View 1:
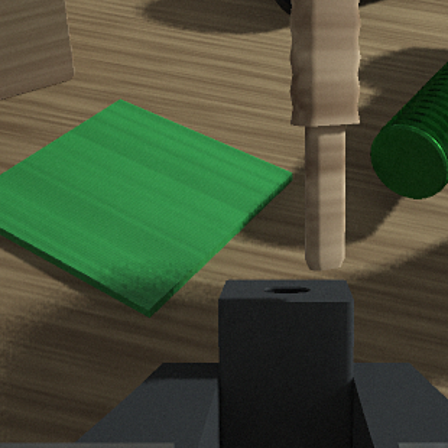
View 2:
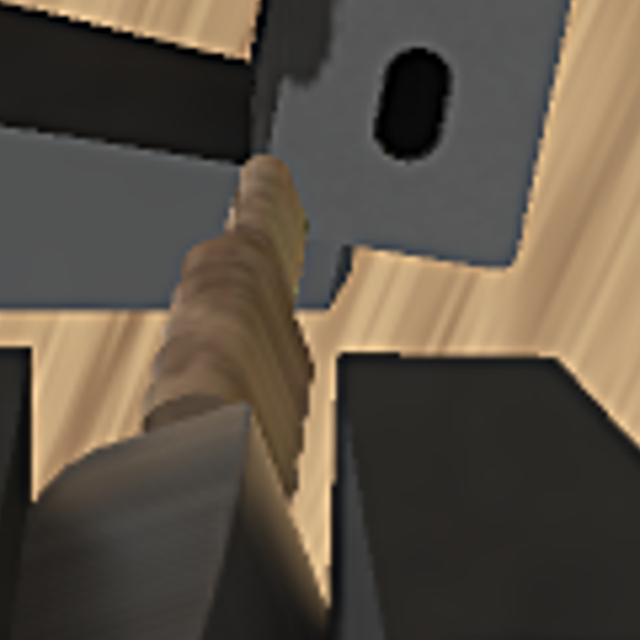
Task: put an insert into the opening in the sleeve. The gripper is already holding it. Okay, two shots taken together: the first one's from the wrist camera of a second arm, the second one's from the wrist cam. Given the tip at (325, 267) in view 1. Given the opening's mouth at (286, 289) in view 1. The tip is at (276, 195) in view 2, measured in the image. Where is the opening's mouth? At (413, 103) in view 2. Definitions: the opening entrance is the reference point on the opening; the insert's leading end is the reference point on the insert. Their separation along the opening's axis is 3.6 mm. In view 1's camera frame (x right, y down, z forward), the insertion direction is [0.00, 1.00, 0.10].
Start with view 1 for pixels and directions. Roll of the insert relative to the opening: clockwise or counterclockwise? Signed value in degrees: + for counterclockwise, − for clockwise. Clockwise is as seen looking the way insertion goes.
30.4
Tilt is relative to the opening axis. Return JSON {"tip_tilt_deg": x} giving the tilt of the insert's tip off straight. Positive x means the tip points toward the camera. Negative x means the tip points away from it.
{"tip_tilt_deg": -5.8}
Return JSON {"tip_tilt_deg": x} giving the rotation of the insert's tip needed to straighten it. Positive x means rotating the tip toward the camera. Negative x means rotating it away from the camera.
{"tip_tilt_deg": 5.8}
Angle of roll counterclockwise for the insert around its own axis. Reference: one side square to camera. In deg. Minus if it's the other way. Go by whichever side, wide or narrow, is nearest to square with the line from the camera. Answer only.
33.4
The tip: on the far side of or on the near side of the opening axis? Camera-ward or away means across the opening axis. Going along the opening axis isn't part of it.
Near side
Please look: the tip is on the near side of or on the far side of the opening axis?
Near side
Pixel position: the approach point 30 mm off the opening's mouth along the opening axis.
(286, 15)
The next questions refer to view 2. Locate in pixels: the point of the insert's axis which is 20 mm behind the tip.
(236, 375)
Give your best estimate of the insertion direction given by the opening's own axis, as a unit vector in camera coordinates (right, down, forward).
[0.00, -0.21, 0.98]
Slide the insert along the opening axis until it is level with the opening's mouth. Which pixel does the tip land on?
(274, 167)
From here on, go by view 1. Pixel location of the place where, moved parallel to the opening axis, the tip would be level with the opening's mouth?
(324, 301)
